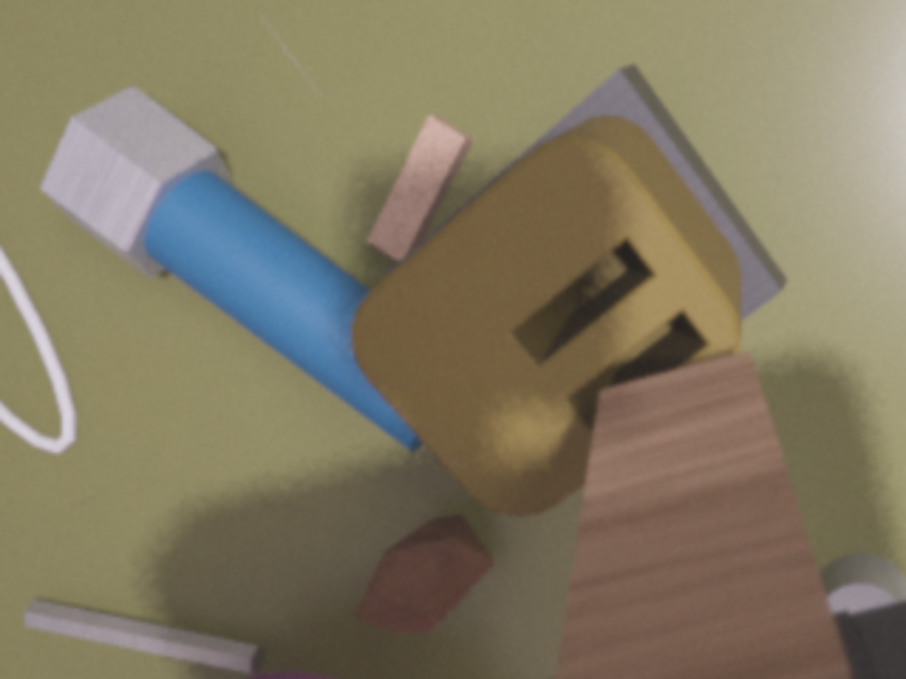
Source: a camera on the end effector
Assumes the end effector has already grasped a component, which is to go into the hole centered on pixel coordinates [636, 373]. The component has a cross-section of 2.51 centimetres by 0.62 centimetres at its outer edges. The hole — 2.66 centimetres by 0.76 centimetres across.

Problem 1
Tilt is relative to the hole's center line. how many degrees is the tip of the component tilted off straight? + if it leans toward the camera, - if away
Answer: -2°

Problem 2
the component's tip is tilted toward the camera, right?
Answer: no

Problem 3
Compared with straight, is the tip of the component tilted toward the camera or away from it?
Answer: The tip is tilted 2° away from the camera.

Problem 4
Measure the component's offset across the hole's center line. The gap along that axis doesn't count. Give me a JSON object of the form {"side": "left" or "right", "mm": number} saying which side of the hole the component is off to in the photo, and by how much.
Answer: {"side": "right", "mm": 7.7}

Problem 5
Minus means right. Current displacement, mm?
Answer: -7.7 mm

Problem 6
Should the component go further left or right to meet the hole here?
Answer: left

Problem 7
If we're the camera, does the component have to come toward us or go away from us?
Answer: away from us

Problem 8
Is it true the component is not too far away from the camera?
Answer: Yes

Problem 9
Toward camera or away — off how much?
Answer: 4.3 mm toward the camera.

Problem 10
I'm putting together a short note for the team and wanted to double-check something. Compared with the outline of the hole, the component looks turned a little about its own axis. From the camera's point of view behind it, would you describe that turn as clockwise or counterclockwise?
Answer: Clockwise

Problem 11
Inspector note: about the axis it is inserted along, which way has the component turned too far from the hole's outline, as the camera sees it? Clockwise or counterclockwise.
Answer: clockwise

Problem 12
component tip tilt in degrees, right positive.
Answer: -4

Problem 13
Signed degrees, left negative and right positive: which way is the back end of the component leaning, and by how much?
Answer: +4°
